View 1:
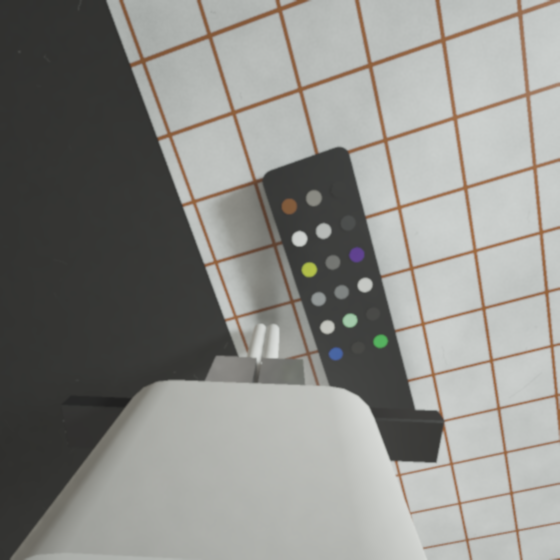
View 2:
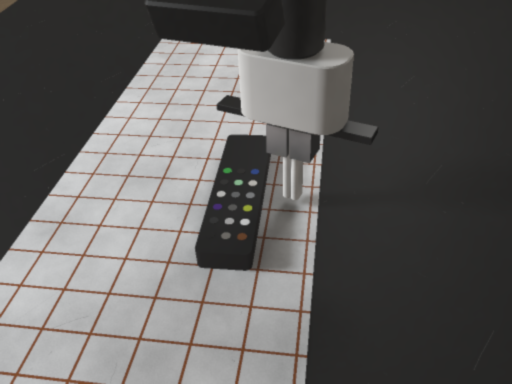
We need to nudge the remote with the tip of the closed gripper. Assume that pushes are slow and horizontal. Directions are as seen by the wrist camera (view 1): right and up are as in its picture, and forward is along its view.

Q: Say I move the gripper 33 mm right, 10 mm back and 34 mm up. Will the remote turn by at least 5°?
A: Yes.
